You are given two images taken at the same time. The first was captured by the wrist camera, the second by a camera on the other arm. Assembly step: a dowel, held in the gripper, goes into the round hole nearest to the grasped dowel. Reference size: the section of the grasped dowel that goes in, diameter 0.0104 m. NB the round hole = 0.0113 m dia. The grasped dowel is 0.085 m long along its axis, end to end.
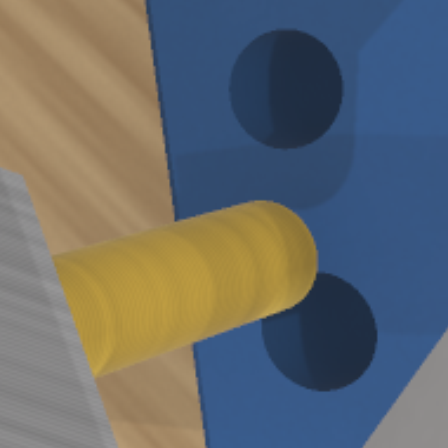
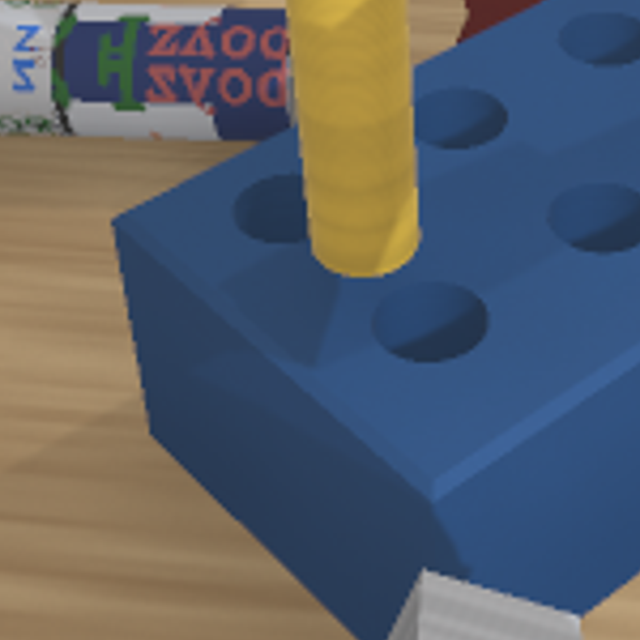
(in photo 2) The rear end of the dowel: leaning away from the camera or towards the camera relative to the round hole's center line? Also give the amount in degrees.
3° towards
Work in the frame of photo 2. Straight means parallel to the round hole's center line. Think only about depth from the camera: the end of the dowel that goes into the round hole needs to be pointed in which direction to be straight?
Toward the camera
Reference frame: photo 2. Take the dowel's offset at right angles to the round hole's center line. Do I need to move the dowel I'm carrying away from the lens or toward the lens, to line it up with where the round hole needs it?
I need to move it toward the lens.
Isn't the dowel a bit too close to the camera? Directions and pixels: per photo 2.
No
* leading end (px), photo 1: [264, 256]
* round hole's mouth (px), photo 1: [318, 331]
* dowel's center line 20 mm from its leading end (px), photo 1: [150, 292]
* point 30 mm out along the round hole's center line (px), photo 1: [160, 380]
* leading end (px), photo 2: [365, 238]
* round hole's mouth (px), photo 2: [430, 321]
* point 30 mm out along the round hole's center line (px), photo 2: [418, 66]
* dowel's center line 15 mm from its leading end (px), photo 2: [355, 119]
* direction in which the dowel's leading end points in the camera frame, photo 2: [-0.01, 0.76, 0.65]
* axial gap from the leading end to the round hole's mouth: 6.2 mm
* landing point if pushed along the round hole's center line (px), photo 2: [368, 286]
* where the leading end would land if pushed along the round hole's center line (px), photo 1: [293, 249]
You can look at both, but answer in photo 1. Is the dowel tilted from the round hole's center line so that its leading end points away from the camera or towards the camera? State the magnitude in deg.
3° towards
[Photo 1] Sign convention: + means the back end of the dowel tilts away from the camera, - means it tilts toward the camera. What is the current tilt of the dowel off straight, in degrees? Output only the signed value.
+3
